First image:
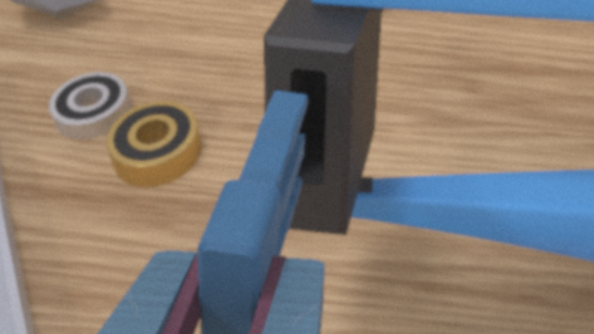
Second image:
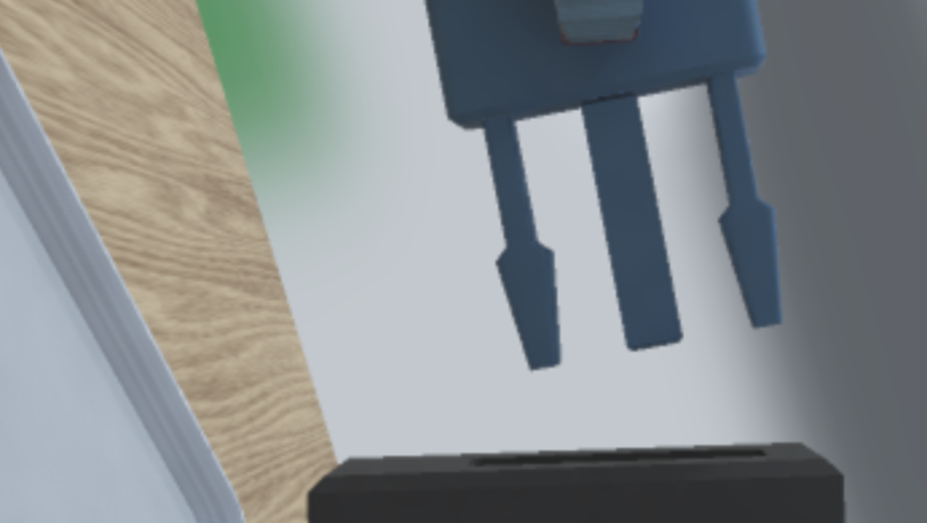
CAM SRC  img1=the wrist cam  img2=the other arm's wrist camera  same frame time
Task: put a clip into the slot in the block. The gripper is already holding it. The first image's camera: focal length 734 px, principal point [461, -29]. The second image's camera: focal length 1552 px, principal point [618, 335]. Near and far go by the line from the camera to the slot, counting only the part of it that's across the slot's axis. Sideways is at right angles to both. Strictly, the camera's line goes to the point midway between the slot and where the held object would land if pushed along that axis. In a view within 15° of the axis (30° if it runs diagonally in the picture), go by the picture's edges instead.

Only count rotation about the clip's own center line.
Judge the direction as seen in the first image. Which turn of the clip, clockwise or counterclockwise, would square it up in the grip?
Counterclockwise
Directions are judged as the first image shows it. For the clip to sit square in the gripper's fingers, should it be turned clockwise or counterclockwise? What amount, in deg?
4° counterclockwise
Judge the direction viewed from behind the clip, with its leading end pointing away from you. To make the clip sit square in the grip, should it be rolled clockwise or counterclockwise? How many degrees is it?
4° counterclockwise
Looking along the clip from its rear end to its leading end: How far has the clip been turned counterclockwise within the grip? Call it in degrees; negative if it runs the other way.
-4
